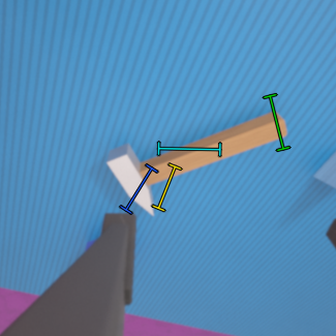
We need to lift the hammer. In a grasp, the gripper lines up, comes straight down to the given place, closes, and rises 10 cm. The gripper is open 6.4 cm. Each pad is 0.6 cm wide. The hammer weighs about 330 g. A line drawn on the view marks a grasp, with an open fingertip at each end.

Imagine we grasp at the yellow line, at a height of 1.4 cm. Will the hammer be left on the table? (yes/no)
yes
